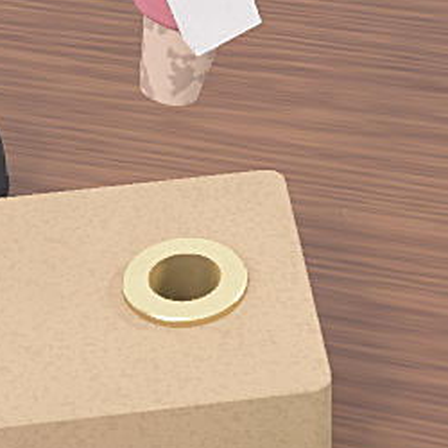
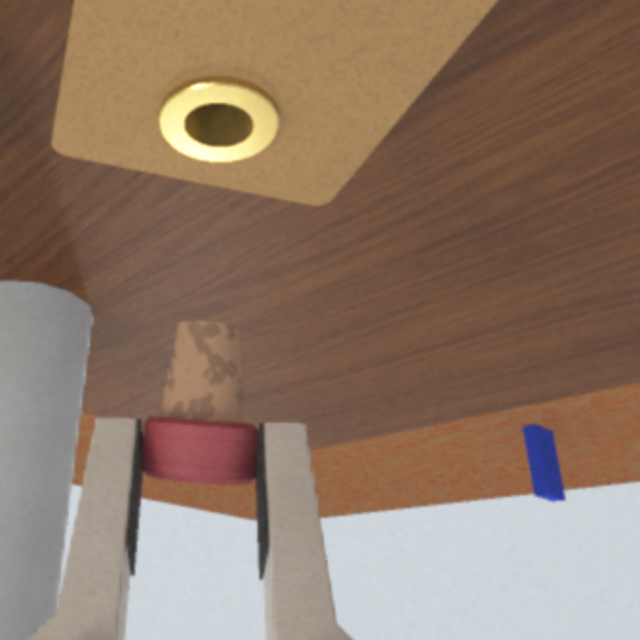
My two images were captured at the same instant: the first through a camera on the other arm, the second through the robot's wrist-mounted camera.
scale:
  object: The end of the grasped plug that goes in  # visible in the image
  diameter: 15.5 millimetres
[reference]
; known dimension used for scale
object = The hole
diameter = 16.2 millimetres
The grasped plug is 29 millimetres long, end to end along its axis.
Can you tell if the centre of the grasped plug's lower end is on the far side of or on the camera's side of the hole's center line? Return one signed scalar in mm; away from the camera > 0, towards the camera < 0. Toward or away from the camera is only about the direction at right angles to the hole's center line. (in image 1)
0
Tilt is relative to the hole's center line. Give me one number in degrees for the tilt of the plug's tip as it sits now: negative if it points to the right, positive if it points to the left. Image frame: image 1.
+15.7°
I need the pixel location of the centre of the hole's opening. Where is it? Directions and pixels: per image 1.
(184, 276)
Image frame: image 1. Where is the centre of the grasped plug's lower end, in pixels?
(168, 89)
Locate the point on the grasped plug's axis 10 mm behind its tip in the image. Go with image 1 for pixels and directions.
(178, 46)
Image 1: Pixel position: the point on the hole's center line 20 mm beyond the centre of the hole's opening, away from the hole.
(178, 205)
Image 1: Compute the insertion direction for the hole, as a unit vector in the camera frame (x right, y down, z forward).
[0.05, 0.77, 0.63]
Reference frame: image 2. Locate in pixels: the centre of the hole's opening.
(218, 126)
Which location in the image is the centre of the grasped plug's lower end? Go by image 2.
(208, 325)
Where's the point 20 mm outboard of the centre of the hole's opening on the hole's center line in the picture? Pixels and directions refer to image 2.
(215, 198)
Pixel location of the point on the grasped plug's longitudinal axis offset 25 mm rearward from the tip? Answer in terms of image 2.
(199, 457)
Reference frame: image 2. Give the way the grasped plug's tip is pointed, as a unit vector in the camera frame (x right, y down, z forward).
[0.07, -0.97, 0.22]
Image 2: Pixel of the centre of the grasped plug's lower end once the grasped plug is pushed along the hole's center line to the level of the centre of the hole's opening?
(217, 125)
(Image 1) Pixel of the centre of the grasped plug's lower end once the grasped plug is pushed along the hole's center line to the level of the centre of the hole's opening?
(184, 277)
